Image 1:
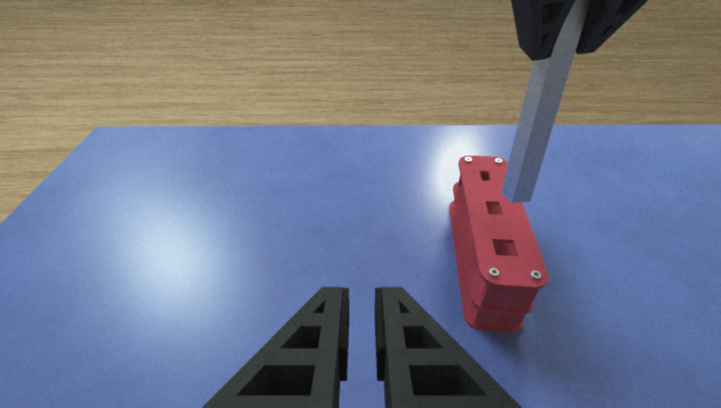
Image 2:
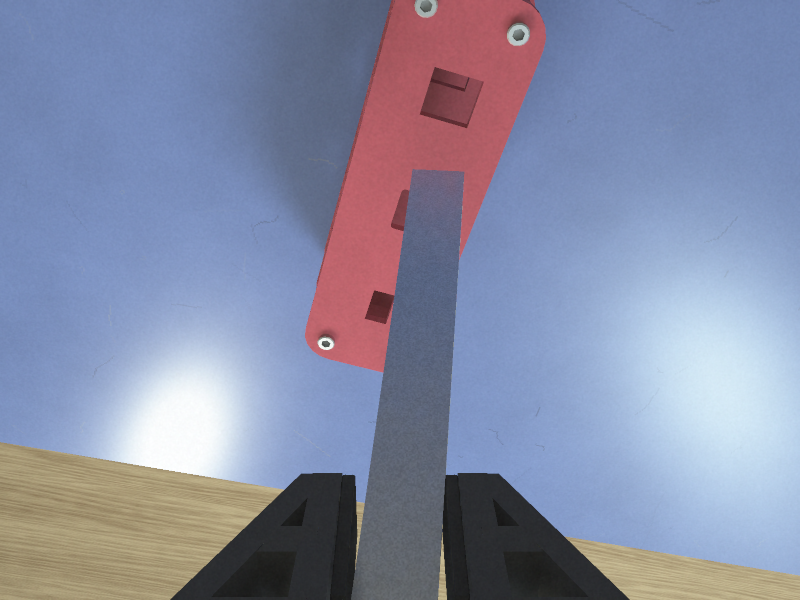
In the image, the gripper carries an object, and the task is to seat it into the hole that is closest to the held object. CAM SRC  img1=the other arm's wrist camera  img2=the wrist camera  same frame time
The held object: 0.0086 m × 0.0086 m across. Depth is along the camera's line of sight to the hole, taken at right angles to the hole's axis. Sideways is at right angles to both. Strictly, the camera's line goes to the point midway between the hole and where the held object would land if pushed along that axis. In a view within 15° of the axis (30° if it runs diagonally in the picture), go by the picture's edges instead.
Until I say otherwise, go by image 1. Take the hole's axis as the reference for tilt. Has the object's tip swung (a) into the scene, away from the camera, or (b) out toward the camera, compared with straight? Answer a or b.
b
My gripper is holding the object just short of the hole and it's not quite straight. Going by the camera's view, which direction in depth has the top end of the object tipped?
Away from the camera
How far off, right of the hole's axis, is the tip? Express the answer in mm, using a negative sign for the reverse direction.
-3.2
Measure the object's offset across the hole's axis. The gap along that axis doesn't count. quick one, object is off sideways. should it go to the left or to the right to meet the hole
to the right
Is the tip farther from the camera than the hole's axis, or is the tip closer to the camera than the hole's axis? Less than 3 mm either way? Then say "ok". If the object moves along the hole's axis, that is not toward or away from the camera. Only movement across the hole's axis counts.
Farther
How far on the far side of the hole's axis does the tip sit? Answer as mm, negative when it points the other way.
7.0
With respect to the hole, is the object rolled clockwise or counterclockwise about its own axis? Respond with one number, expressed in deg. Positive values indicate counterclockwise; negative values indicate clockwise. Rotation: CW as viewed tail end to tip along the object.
16
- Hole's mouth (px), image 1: (504, 247)
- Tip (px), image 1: (515, 197)
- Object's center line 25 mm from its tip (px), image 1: (530, 141)
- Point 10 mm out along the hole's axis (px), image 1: (510, 232)
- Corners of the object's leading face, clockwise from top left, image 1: (500, 192), (518, 191), (530, 201), (511, 203)
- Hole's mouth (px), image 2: (451, 98)
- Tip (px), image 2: (437, 191)
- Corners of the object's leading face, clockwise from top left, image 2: (412, 169), (464, 171), (462, 212), (412, 209)
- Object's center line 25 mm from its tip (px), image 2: (427, 296)
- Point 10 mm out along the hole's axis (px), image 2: (451, 119)
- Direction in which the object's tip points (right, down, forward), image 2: [0.10, -0.72, 0.69]
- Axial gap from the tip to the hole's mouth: 23.4 mm
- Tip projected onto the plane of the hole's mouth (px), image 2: (438, 134)
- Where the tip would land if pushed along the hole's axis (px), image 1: (501, 234)
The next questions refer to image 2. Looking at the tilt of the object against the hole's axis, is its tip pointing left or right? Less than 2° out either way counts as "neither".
Right
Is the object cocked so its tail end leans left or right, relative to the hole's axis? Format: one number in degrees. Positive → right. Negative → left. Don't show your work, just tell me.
-3
